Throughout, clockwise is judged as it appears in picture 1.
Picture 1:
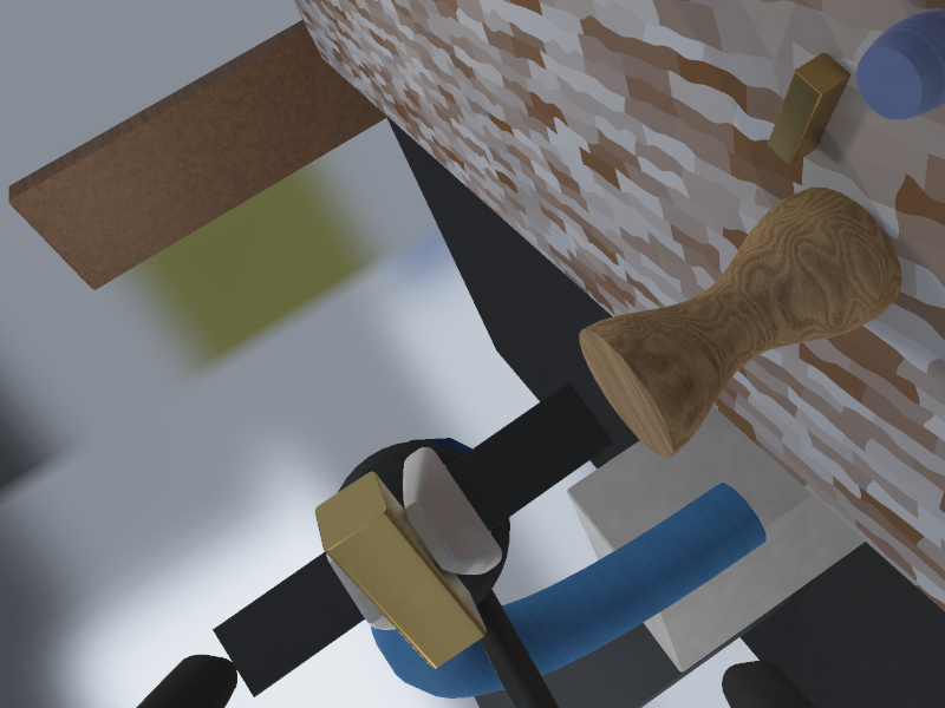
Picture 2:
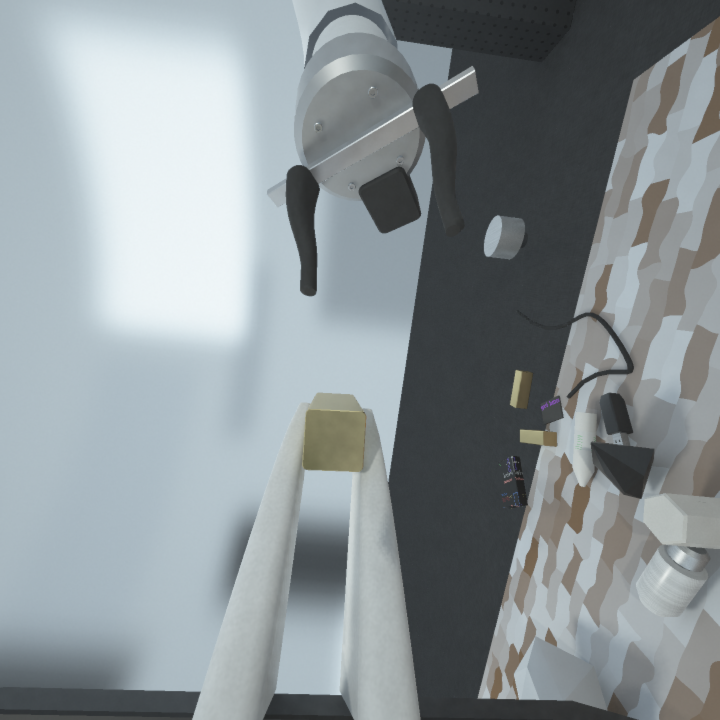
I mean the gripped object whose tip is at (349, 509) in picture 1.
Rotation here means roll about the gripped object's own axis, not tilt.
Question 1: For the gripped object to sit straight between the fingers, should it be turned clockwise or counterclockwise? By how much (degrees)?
counterclockwise, 2°

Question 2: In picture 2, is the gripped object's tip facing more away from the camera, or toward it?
away

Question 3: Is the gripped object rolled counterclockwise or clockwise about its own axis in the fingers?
clockwise
